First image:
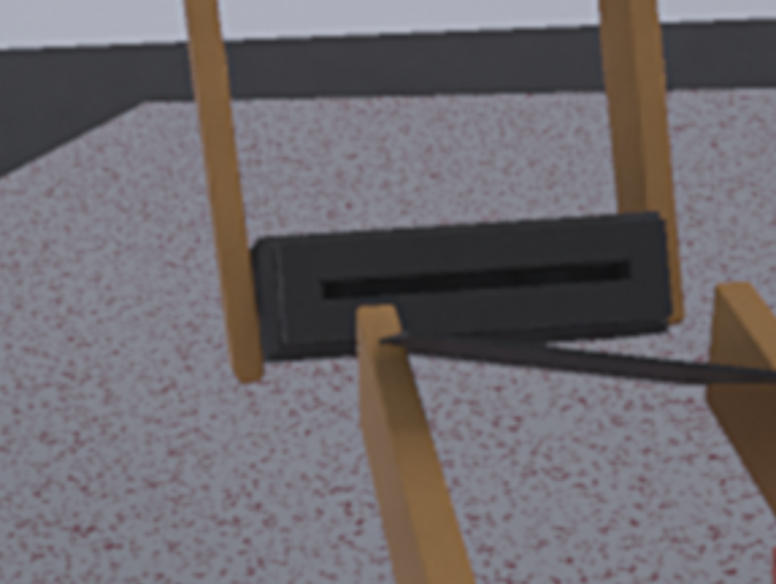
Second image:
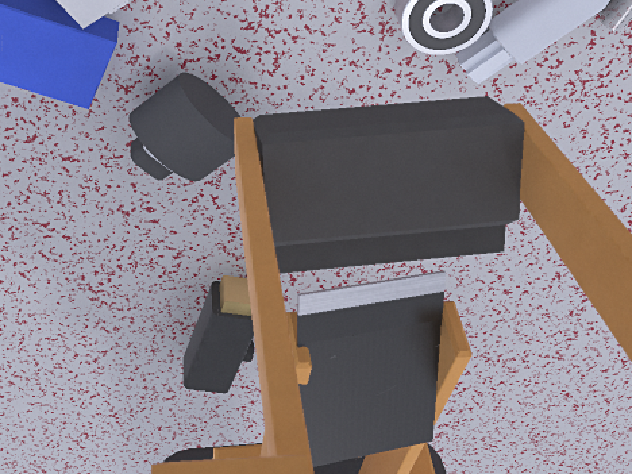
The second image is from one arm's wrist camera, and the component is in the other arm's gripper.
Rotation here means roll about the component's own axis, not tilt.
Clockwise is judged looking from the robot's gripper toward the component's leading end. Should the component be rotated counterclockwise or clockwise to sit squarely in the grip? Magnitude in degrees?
Counterclockwise, 10°
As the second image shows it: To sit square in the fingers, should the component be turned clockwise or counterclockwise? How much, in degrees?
Clockwise, 10°
